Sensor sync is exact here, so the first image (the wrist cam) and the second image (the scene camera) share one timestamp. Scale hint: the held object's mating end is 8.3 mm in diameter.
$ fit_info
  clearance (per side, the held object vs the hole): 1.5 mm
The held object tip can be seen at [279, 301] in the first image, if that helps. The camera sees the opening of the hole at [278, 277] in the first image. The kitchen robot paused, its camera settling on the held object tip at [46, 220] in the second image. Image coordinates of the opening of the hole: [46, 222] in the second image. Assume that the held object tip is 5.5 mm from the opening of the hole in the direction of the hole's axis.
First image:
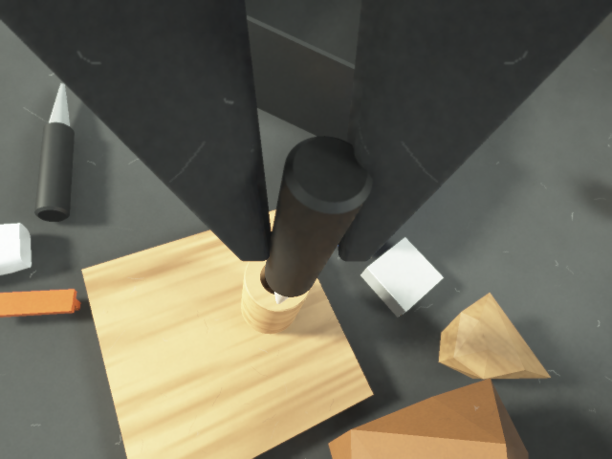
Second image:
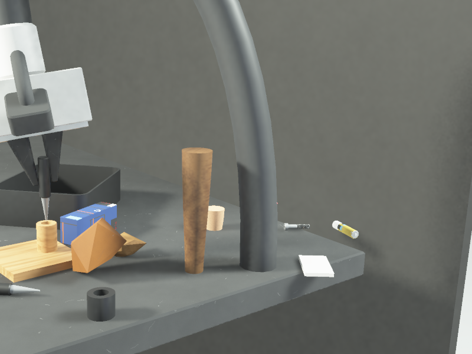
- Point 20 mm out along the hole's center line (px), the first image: [287, 250]
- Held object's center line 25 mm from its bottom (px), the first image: [289, 274]
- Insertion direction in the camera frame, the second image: [-0.04, 0.97, 0.23]
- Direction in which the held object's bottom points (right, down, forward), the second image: [-0.04, 0.96, 0.29]
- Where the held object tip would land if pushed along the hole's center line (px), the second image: [46, 225]
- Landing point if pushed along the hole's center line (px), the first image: [276, 306]
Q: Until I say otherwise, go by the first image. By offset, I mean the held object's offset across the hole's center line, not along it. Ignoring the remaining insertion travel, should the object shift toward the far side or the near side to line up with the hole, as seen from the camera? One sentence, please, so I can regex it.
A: It should shift toward the far side.
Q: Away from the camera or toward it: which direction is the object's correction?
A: Away from the camera.
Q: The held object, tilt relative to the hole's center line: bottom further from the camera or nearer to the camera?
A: Further
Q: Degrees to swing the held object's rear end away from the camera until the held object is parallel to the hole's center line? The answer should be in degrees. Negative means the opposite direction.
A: 4
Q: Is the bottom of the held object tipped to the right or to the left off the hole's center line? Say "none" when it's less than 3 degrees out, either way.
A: none
